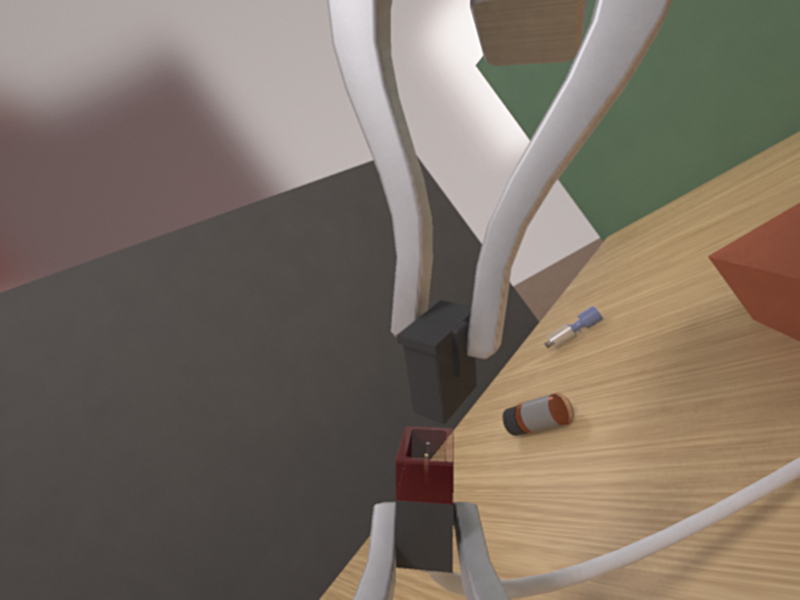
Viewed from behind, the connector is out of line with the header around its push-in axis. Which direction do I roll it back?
Counterclockwise
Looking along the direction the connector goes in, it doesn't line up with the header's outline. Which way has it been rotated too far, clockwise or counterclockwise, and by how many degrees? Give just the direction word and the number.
clockwise 31
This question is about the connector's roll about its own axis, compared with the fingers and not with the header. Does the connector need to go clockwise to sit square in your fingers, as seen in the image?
No
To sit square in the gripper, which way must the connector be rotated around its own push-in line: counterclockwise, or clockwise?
It must be rotated counterclockwise, by 14 degrees.
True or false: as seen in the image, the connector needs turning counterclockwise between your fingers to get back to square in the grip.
True
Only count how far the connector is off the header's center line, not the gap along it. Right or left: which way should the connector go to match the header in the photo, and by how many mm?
Left, 4.2 mm
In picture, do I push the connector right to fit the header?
No
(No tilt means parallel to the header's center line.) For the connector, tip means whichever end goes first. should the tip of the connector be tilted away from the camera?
no
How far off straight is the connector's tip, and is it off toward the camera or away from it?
21°, away from the camera
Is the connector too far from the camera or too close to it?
Too close to the camera, by 2.5 mm.
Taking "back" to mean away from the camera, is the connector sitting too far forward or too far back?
too far forward
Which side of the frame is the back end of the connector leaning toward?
Left
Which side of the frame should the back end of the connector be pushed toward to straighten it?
Right
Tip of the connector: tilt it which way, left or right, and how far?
5° to the left
